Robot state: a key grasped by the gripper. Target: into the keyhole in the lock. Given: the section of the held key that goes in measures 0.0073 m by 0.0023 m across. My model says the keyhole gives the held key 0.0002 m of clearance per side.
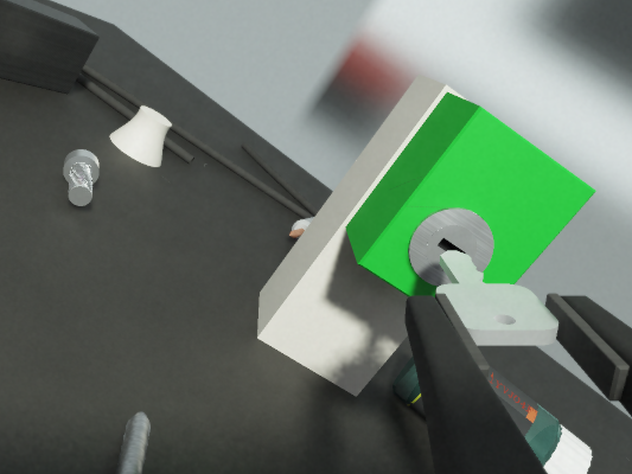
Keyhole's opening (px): (451, 249)
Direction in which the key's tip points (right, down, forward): [0.00, -0.35, 0.94]
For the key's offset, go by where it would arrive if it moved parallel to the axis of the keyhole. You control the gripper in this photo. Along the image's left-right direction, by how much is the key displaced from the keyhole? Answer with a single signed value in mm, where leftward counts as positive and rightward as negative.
+2.4 mm
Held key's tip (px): (451, 254)
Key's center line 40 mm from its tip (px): (509, 335)
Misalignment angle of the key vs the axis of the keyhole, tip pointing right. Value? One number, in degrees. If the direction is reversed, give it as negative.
0
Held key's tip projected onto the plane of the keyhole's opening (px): (442, 243)
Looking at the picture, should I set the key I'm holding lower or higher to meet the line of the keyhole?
lower
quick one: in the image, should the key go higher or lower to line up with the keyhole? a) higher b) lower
b
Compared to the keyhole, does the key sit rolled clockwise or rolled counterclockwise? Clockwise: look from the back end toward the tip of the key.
Counterclockwise
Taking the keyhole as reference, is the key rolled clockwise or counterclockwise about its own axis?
Counterclockwise
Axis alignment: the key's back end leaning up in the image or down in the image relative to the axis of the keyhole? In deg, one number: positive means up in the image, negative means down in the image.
-1
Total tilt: 1 deg
